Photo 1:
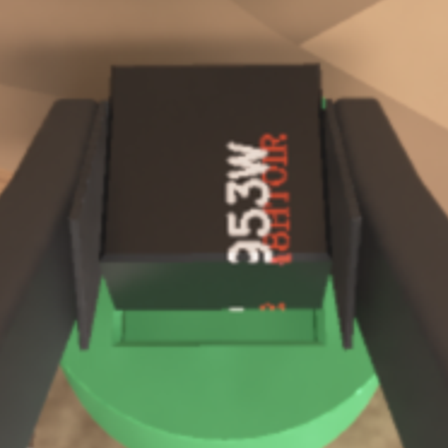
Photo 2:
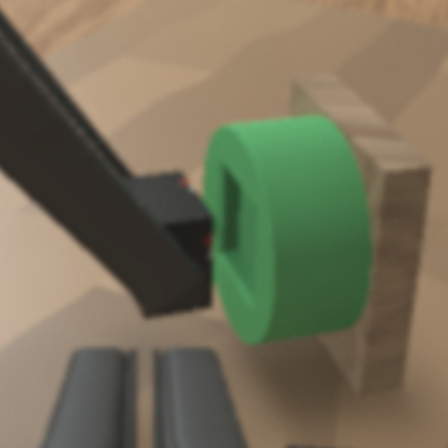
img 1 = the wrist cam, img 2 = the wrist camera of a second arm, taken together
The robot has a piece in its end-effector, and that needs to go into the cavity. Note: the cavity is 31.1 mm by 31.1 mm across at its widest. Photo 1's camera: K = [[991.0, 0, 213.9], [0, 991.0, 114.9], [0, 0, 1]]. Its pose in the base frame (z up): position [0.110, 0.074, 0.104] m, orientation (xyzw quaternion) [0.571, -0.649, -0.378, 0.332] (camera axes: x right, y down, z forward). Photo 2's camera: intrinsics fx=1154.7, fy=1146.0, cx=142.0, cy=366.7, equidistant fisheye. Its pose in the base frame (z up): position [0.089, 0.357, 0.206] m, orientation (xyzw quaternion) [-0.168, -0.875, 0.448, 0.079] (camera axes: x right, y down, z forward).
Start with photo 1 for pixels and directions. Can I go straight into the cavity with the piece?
Yes. It's lined up and straight, so push it straight in.
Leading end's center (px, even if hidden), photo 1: [218, 217]
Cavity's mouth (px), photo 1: [218, 245]
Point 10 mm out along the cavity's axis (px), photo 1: [218, 221]
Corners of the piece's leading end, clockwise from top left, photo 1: [129, 136], [306, 134], [315, 305], [121, 307]
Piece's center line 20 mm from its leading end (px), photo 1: [215, 158]
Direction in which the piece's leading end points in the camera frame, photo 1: [0.02, 0.49, 0.87]
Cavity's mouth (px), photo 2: [236, 232]
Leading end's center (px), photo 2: [198, 238]
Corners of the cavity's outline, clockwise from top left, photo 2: [220, 163], [255, 210], [251, 305], [218, 253]
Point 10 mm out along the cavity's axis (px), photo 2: [203, 237]
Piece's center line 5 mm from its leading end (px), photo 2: [181, 240]
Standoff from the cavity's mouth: 1.1 cm
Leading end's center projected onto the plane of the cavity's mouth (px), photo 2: [236, 233]
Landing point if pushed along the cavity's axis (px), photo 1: [218, 245]
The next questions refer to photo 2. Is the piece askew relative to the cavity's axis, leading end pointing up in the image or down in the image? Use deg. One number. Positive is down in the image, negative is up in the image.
0
